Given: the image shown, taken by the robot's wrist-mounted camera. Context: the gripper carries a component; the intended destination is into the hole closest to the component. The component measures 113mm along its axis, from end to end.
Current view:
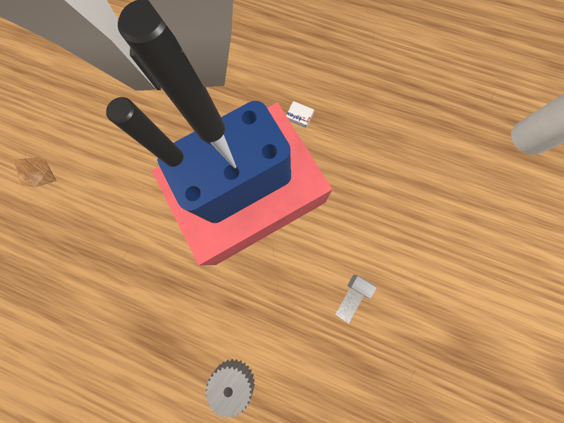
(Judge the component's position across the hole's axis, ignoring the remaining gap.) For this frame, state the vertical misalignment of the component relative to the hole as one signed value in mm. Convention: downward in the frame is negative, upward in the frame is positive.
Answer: +2 mm
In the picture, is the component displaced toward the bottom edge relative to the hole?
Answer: No
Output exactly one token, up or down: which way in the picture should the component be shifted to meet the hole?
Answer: down
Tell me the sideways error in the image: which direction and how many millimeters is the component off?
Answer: Right, 3 mm
